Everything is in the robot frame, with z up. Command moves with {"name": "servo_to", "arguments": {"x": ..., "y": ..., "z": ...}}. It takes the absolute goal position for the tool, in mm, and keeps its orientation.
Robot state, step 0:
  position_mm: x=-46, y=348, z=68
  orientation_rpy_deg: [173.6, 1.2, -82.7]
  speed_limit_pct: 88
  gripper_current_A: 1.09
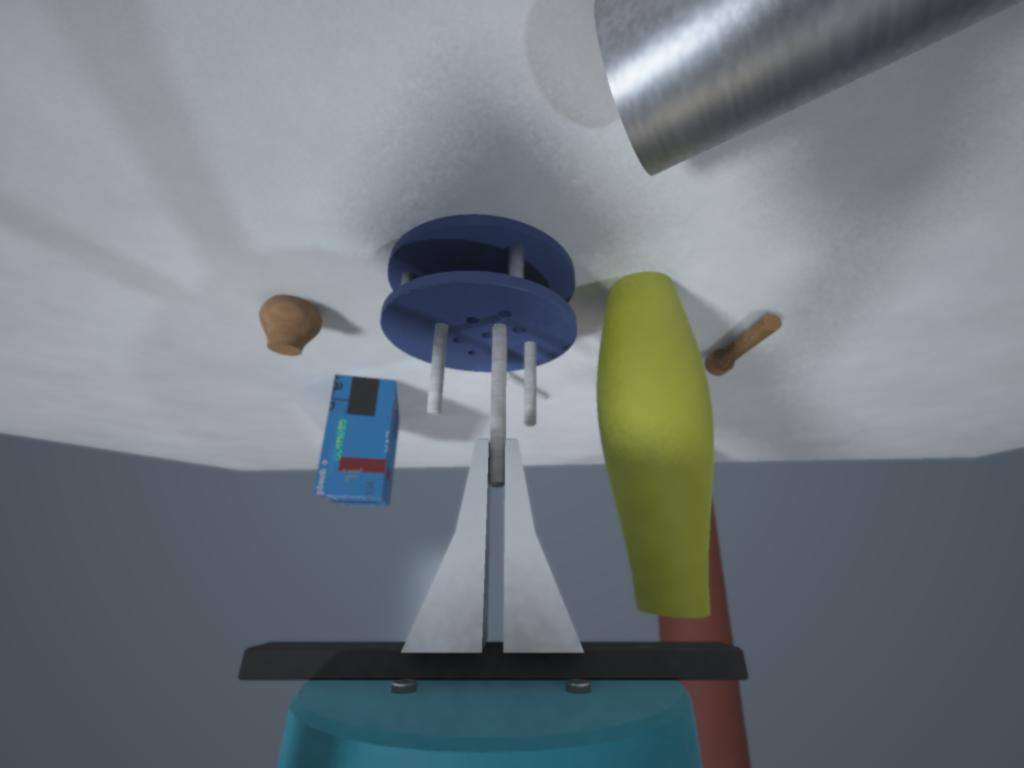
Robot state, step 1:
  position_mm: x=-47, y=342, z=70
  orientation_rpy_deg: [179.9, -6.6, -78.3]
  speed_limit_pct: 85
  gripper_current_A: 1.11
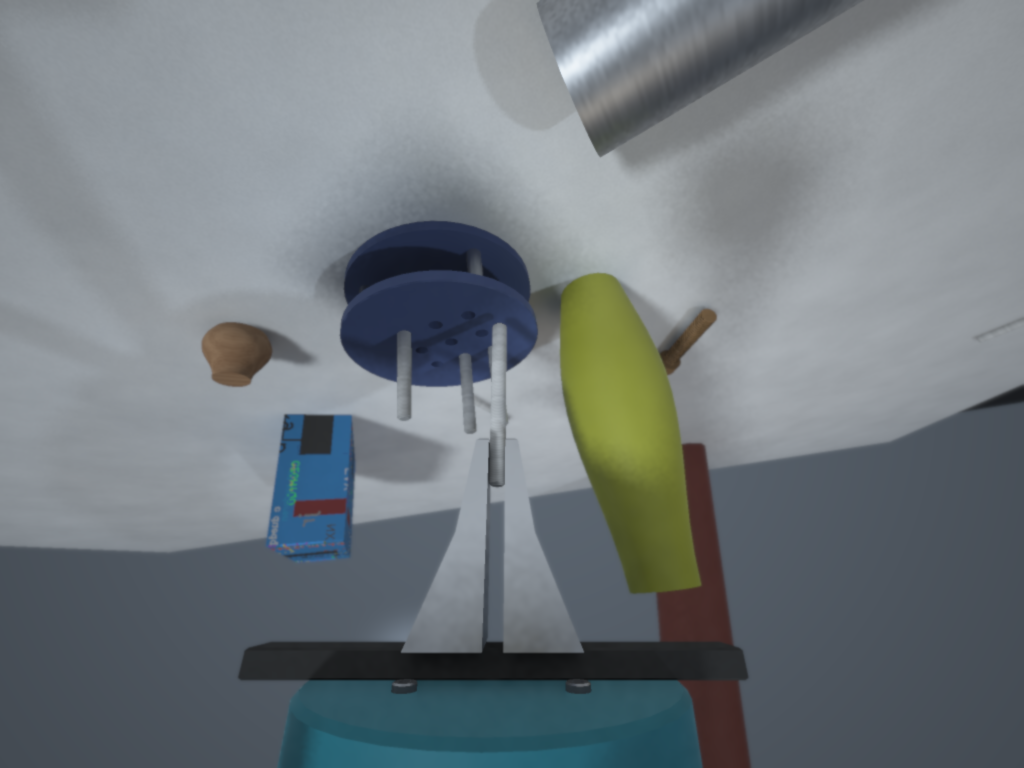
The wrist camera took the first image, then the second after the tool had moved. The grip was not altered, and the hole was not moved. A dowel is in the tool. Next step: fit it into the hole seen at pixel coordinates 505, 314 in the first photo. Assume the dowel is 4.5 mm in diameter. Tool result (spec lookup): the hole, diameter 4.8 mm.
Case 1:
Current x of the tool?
-47
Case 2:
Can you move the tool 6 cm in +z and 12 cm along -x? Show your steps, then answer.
Now at x=-47, y=342, z=70
Move by x=-120, y=0, z=60
x: -47 - 120 = -167
y: 342 + 0 = 342
z: 70 + 60 = 130
Final answer: {"name": "servo_to", "arguments": {"x": -167, "y": 342, "z": 130}}
